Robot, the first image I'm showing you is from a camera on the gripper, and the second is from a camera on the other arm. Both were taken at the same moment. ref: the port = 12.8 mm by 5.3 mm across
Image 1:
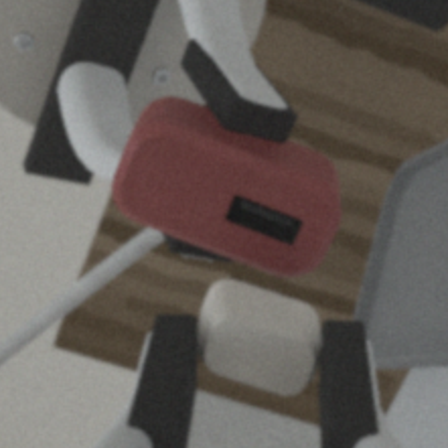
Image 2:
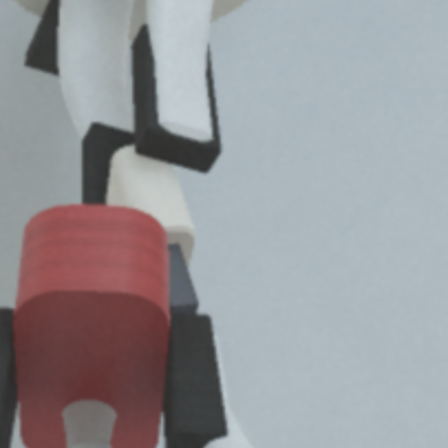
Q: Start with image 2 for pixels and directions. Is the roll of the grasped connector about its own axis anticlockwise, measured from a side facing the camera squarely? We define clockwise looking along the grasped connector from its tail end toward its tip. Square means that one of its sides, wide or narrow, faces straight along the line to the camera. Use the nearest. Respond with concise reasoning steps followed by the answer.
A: Across its tip, its midline runs from (165, 331) to (194, 327)
Square to the camera, that would run from (165, 334) to (194, 325)
So it's rolled about 18° anticlockwise
=> yes

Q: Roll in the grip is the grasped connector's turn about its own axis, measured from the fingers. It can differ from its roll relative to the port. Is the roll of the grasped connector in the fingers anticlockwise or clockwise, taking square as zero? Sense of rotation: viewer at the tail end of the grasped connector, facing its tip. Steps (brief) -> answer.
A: Across its tip, its midline runs from (165, 331) to (194, 327)
Square in the fingers, that would run from (166, 329) to (193, 330)
So it's rolled about 17° clockwise
=> clockwise

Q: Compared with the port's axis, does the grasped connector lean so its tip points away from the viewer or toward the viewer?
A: away

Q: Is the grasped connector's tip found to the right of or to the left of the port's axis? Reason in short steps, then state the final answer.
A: Tip at (180, 329), port at (93, 321)
Gap along the axis ≈ 2.7 mm
Pushed straight in, it lands at (180, 344)
Its miss has a component of 87.2 px to the right
Scale that way ≈ 6.75 px/mm
Offset = 87.2 / 6.75 = 12.9 mm
=> right

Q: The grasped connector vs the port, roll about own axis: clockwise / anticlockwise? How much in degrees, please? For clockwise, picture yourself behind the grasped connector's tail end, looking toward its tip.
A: anticlockwise, 4°

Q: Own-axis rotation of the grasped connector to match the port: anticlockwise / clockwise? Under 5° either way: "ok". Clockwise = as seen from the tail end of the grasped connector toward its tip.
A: ok

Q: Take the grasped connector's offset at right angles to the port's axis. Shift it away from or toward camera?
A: Toward

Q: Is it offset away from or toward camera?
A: Away
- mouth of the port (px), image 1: (263, 220)
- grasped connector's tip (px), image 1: (259, 300)
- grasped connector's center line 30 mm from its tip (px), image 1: (259, 354)
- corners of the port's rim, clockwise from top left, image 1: (234, 193), (304, 220), (292, 246), (223, 219)
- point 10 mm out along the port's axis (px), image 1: (261, 245)
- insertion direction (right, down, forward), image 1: [0.01, -0.36, 0.93]
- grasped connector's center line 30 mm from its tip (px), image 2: (135, 184)
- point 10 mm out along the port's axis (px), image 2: (95, 269)
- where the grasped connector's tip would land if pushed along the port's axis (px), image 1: (260, 292)

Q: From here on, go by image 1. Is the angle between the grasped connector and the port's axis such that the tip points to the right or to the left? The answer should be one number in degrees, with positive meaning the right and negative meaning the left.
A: -1
